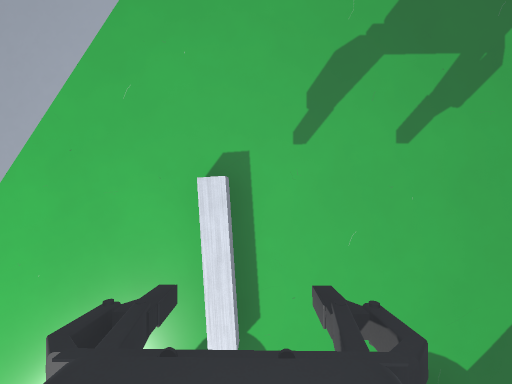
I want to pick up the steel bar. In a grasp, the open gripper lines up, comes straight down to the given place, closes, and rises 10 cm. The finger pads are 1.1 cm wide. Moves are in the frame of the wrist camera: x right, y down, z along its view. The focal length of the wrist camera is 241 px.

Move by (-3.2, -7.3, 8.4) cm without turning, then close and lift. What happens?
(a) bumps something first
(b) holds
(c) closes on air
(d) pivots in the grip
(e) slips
d
